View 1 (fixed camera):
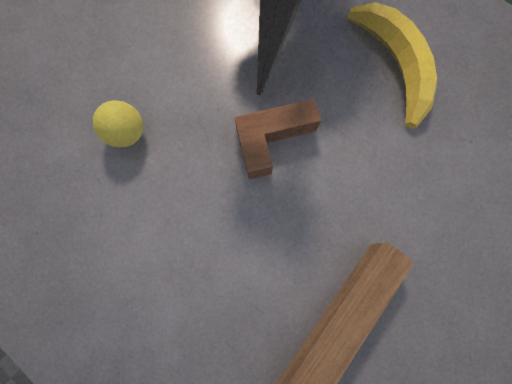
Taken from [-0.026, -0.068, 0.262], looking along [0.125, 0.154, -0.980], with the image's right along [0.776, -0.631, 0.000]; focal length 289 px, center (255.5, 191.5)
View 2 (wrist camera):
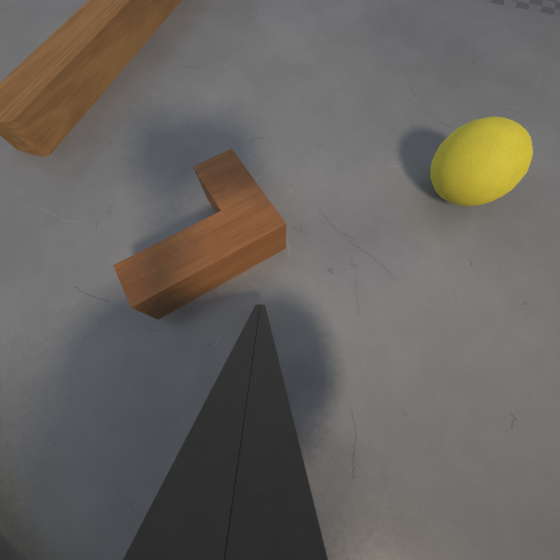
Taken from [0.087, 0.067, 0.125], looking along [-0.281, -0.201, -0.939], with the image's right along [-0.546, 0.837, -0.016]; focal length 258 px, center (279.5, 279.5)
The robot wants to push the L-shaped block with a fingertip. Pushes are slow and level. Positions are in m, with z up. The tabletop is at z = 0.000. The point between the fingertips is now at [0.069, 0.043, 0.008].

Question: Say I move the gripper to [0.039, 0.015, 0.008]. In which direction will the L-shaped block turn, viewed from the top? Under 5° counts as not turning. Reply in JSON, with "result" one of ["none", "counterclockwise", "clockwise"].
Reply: {"result": "counterclockwise"}

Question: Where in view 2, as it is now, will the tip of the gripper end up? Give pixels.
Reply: [248, 233]

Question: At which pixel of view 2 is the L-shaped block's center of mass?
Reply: [216, 236]

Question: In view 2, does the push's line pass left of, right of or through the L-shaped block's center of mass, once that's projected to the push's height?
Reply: Right of it

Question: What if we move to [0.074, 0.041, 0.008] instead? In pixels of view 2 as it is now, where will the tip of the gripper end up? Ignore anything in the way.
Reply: [251, 316]
